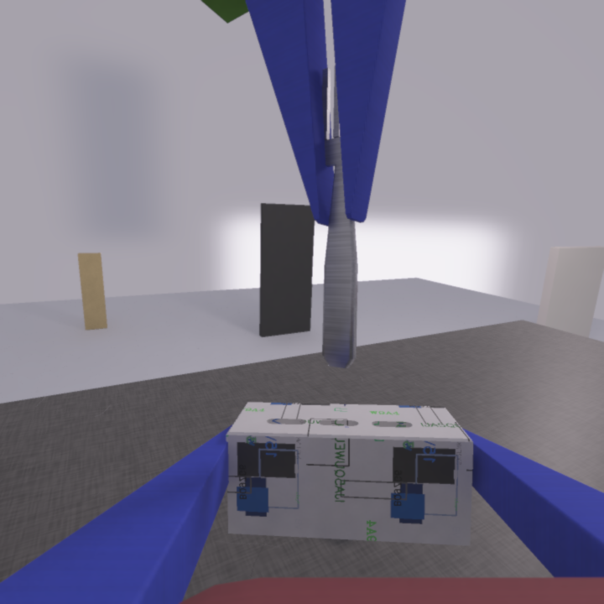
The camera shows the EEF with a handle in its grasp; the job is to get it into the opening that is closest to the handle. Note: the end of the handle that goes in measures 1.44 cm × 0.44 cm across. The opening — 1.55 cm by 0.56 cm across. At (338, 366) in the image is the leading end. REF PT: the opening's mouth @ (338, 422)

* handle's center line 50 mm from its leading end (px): (341, 238)
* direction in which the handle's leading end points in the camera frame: [-0.02, 1.00, 0.04]
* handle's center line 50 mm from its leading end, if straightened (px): (338, 237)
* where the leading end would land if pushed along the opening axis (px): (338, 420)
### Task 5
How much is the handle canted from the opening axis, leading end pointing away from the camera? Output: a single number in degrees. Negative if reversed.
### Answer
-3
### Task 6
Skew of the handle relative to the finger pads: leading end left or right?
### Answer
left
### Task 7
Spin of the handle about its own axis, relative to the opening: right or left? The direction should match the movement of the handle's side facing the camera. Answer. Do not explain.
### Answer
left
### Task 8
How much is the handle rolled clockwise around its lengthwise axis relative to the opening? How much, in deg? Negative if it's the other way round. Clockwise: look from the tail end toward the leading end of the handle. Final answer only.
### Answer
29
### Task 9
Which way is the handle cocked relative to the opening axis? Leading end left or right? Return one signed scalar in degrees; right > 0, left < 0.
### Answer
-1
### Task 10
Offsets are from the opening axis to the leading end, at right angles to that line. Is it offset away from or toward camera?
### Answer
Away
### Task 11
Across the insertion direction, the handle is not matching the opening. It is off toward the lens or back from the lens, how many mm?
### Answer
Back from the lens, 2 mm.
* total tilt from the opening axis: 3°
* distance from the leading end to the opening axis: 2 mm
